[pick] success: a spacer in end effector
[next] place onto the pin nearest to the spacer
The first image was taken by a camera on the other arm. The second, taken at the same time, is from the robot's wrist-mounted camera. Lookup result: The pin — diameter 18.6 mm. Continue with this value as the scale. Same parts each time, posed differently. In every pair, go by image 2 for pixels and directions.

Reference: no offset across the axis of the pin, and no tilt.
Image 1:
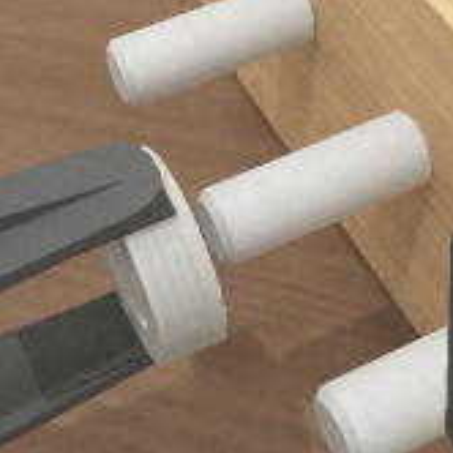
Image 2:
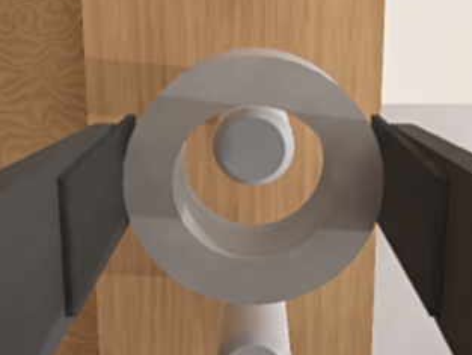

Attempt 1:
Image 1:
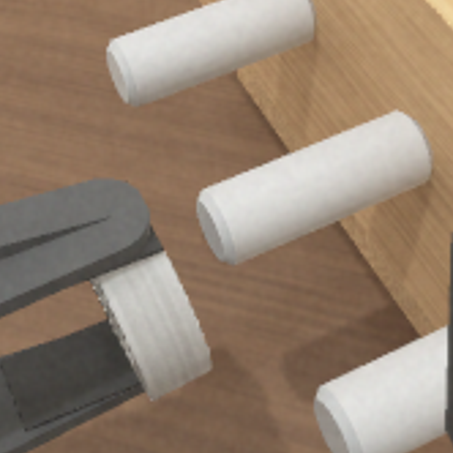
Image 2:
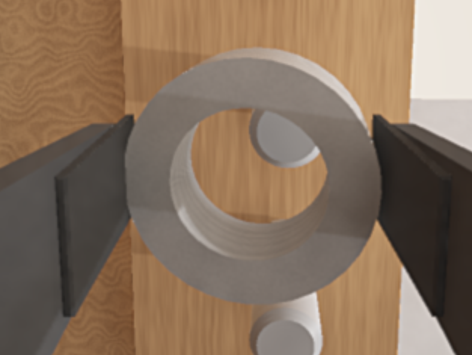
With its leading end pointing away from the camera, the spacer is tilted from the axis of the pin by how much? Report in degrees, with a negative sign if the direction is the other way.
-1.1
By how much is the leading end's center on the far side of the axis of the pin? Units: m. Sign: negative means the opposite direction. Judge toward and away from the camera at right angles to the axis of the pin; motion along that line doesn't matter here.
0.002

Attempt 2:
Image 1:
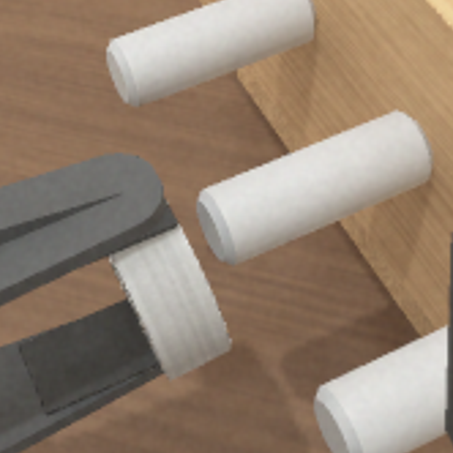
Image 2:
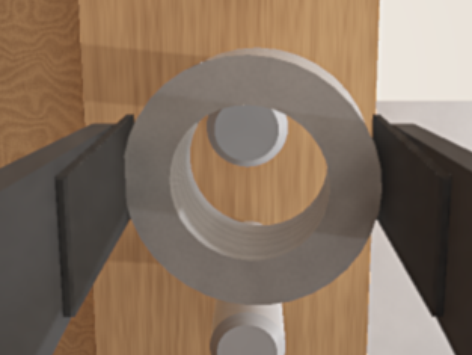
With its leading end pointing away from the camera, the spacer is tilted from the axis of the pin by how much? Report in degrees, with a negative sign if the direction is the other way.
0.3
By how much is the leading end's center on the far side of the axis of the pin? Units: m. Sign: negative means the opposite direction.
0.004
